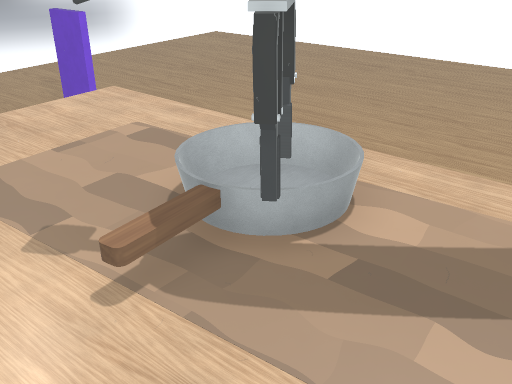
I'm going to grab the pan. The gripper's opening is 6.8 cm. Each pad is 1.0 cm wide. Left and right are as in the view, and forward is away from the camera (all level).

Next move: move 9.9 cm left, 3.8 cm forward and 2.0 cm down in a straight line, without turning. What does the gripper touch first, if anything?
The pan
